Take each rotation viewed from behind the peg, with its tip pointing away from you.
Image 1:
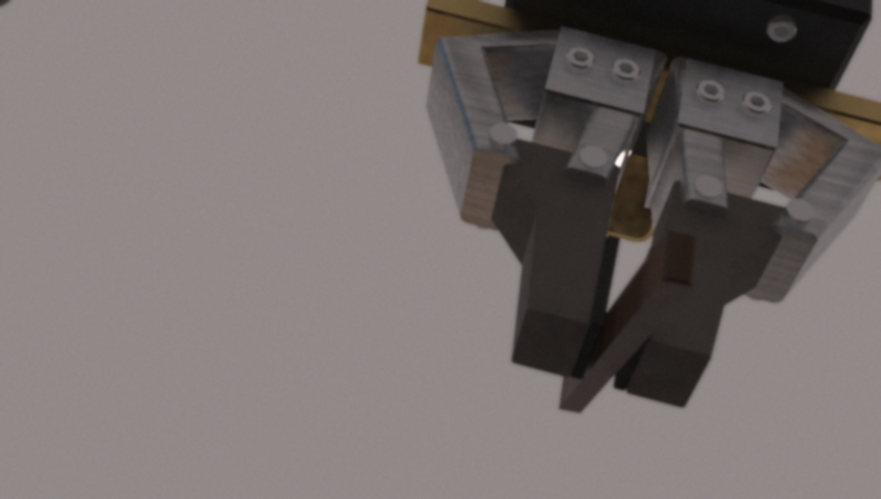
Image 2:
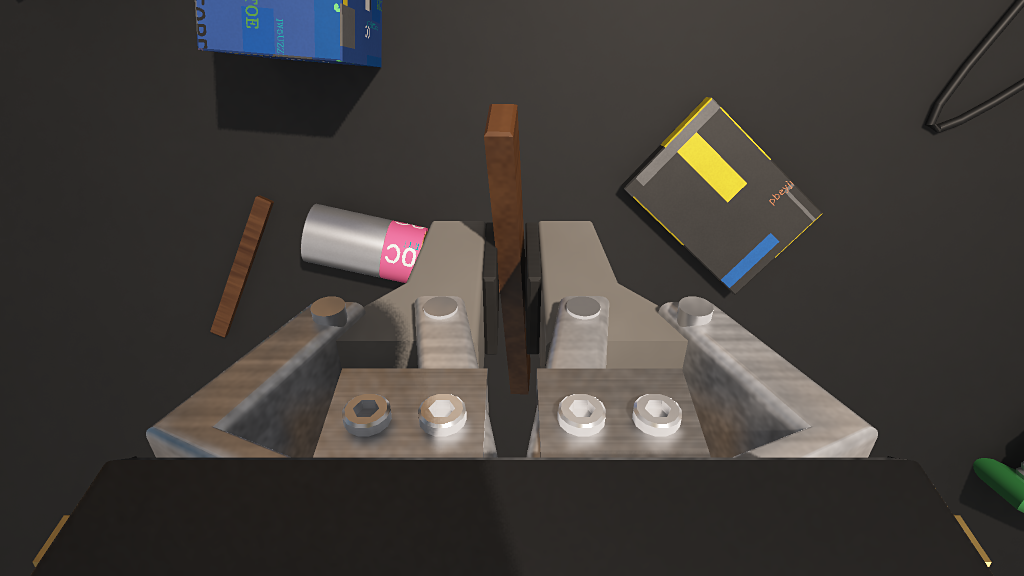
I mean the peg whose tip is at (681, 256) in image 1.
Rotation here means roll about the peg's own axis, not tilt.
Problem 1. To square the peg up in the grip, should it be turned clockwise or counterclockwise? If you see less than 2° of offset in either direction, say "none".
counterclockwise
